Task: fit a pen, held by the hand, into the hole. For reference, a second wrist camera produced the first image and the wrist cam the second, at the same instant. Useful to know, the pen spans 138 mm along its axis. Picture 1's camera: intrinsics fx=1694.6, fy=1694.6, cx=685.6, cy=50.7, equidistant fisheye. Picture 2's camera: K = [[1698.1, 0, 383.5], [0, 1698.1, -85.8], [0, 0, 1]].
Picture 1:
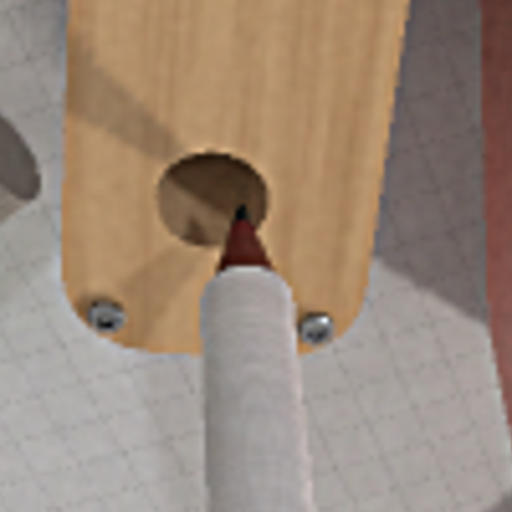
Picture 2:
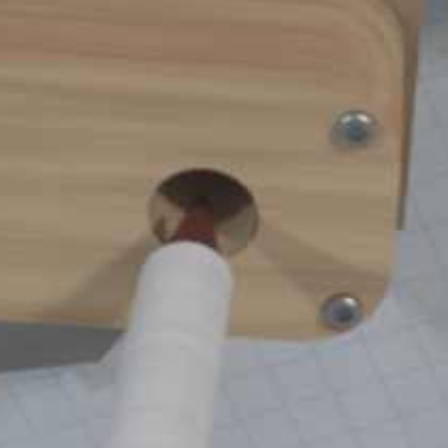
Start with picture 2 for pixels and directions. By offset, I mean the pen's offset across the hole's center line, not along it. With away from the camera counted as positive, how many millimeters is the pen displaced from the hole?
-3.4 mm
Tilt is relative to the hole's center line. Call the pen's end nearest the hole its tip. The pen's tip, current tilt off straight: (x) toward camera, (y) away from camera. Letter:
y
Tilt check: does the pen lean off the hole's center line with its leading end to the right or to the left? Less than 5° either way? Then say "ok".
ok
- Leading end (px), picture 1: (241, 208)
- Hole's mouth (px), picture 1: (212, 200)
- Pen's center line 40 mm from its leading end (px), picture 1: (256, 455)
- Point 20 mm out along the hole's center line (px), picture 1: (209, 308)
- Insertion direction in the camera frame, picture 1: [-0.22, -0.49, 0.84]
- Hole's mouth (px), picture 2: (203, 216)
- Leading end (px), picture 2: (202, 197)
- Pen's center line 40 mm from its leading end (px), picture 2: (160, 421)
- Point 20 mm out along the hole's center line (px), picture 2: (180, 321)
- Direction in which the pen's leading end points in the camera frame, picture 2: [0.00, -0.38, 0.93]
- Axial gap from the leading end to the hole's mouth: 1.2 mm
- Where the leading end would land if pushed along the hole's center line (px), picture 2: (203, 191)
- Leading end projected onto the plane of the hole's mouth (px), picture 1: (241, 202)
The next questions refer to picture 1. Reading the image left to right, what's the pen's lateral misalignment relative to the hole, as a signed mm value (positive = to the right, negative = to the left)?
+3.4 mm
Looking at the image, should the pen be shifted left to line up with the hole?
Yes
